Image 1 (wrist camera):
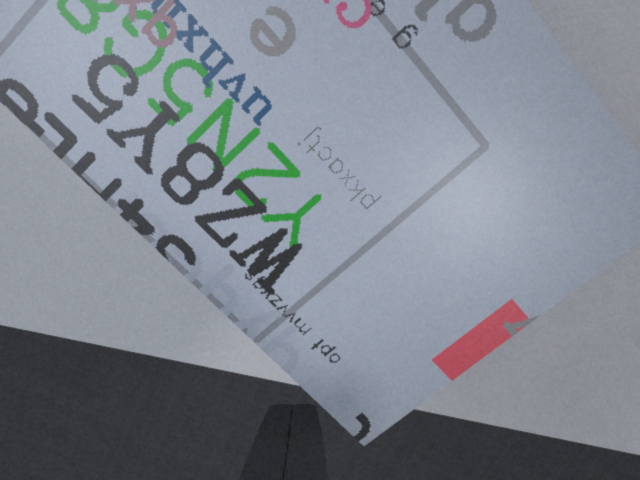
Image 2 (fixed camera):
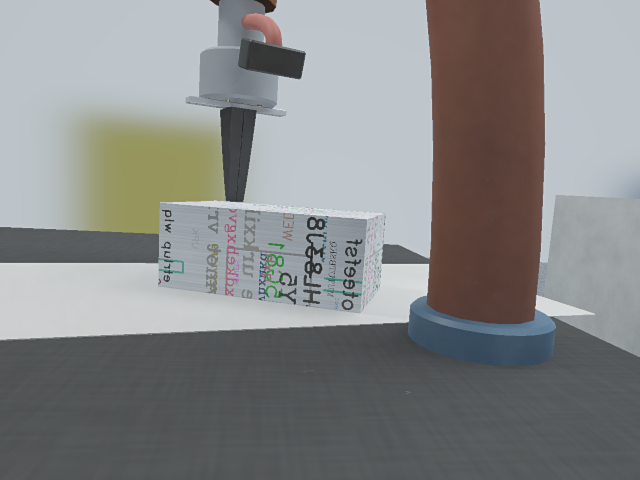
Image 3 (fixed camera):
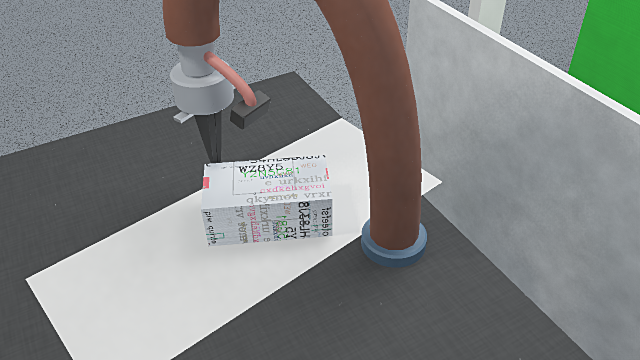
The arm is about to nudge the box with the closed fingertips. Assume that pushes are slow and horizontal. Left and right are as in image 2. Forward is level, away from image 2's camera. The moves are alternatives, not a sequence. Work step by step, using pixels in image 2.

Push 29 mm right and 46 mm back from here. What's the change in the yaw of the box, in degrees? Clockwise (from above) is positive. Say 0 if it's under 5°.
Center of mass: (276, 248)
Path: (234, 214) to (256, 219)
Looking along the push, its line passes 2 mm right of the center of mass.
The fingertip meets that side 48° from head-on, so it slides along it, and the force ends up right of the center of mass.
That turns it counterclockwise.
Answer: -15

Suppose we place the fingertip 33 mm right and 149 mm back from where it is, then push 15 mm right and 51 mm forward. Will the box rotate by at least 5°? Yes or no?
Center of mass: (276, 248)
Path: (242, 230) to (269, 225)
The line of the push goes through the center of mass.
That leaves almost no lever to turn it.
Answer: No
